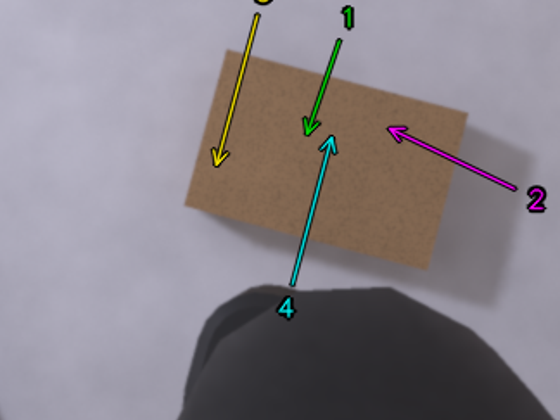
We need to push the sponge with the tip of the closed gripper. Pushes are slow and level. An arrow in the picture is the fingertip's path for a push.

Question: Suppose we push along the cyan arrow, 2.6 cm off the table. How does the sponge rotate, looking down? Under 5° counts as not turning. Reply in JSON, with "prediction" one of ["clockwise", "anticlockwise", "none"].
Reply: {"prediction": "none"}
